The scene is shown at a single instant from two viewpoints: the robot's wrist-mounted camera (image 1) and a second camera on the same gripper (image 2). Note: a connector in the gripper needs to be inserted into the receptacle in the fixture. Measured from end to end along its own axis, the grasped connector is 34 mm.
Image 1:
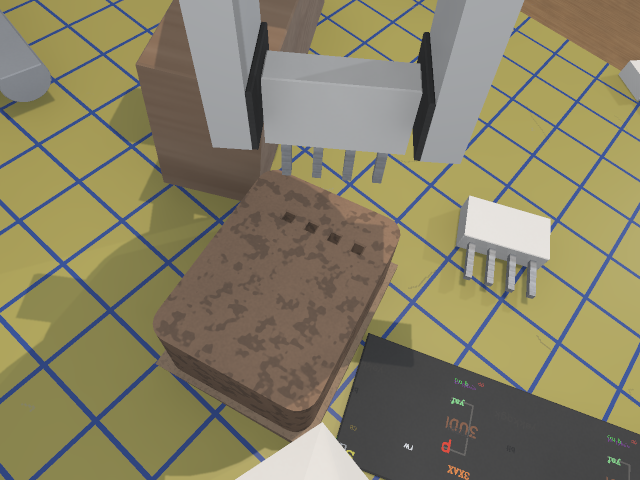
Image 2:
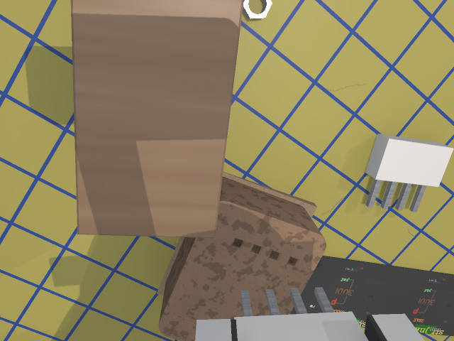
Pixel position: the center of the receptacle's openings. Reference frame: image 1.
(322, 232)
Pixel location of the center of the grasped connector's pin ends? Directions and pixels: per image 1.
(331, 175)
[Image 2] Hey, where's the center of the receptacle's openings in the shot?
(265, 253)
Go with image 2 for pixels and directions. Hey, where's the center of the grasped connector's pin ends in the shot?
(281, 292)
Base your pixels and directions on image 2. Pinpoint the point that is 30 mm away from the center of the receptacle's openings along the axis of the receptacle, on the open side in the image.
(281, 305)
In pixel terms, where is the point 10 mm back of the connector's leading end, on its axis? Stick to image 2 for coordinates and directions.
(288, 314)
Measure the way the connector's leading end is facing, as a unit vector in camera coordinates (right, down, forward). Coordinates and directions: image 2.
[-0.06, -0.32, 0.95]
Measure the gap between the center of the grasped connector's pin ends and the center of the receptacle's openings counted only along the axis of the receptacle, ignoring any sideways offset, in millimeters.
25.6
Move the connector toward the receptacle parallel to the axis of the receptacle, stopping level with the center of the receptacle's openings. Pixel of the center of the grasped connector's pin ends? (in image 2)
(267, 249)
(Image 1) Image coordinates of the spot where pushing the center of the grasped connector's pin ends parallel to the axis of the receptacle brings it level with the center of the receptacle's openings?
(325, 228)
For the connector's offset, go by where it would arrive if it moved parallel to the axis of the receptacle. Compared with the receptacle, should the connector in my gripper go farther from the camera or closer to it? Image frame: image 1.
It should go closer to the camera.
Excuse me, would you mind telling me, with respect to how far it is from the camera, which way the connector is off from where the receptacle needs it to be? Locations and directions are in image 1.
Too far from the camera
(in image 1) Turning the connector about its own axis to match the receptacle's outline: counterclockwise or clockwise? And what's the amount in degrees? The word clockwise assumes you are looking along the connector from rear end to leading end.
23° clockwise
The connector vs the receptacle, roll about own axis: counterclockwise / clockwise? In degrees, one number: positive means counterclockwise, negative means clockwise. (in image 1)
+23
